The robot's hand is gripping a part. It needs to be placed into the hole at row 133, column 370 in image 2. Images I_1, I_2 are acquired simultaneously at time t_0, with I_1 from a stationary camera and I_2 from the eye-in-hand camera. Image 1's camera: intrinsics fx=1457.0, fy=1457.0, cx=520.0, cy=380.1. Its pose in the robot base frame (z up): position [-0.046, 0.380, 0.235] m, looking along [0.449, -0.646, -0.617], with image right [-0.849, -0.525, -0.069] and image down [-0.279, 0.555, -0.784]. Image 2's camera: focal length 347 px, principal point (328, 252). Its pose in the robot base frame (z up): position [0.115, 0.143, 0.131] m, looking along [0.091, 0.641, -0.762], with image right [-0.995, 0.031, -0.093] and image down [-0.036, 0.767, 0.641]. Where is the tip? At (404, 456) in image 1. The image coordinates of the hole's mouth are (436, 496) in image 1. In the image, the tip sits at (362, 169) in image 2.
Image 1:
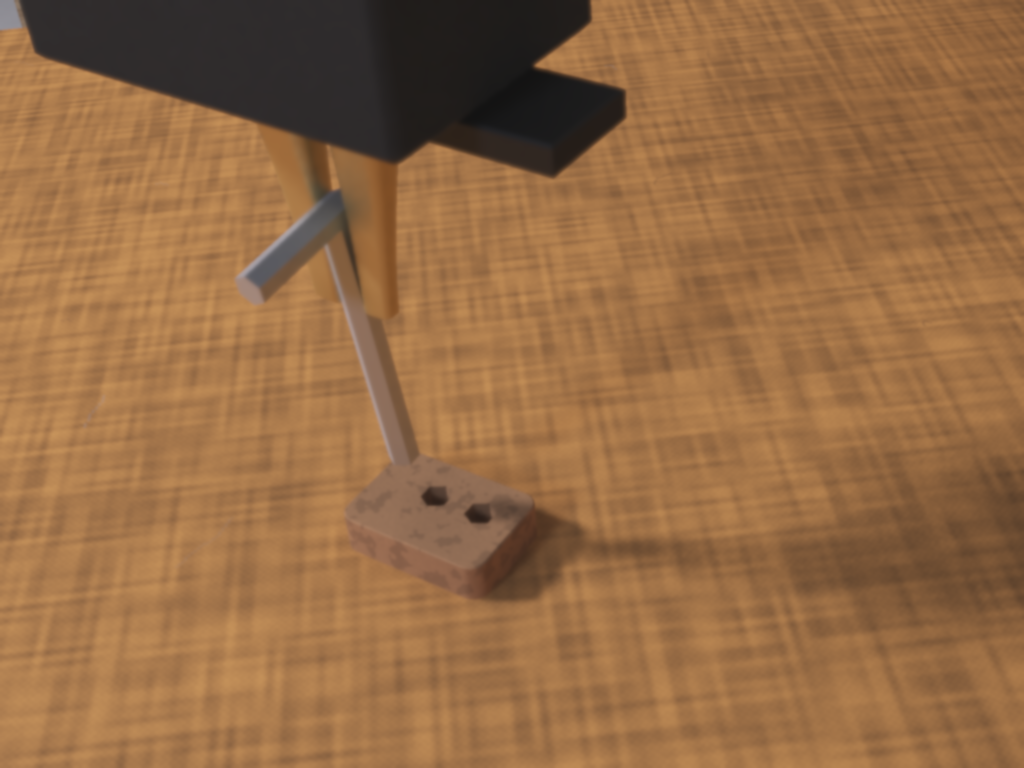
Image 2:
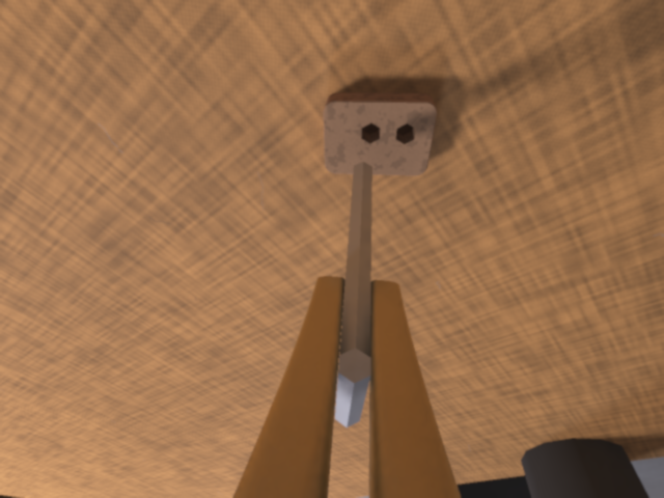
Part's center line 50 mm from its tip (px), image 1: (354, 286)
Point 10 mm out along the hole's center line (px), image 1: (432, 463)
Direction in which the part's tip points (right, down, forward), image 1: [0.14, 0.70, 0.70]
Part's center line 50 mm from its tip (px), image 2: (357, 295)
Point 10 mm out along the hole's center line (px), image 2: (370, 145)
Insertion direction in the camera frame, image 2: [0.09, -0.64, 0.76]
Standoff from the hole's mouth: 15.8 mm
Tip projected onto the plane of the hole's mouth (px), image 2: (363, 149)
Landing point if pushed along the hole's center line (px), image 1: (413, 508)

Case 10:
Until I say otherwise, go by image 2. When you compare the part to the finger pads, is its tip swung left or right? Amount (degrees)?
0 degrees

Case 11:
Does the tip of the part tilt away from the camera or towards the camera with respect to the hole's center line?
Towards

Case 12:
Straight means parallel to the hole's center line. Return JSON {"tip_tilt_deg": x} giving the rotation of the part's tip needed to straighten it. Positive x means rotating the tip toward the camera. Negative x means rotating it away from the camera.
{"tip_tilt_deg": -8}

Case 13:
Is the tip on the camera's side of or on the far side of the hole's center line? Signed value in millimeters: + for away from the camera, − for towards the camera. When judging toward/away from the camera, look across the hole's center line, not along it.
6.0

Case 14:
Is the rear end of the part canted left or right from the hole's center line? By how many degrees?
0 degrees

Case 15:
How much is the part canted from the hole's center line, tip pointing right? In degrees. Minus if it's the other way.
0

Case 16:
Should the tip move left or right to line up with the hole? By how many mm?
Right, 2.5 mm

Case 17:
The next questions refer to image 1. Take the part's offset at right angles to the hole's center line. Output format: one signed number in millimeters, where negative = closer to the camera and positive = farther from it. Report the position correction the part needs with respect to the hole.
3.0

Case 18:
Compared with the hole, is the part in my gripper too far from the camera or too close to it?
It's too close to the camera.

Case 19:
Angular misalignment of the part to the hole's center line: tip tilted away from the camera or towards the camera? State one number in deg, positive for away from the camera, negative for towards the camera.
6

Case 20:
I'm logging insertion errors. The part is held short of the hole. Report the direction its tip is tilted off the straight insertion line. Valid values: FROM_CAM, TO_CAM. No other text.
FROM_CAM
